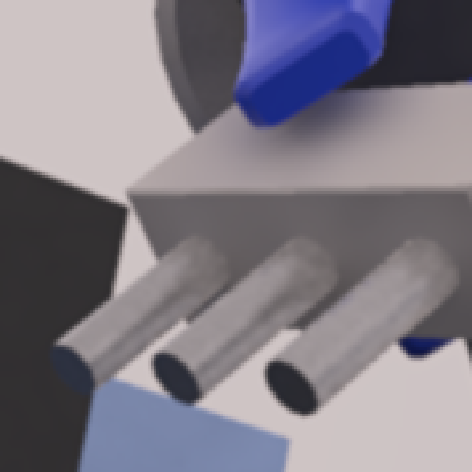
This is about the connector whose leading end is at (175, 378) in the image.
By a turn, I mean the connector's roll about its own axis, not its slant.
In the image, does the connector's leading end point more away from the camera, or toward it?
Toward

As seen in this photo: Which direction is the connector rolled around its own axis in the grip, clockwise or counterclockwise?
Clockwise
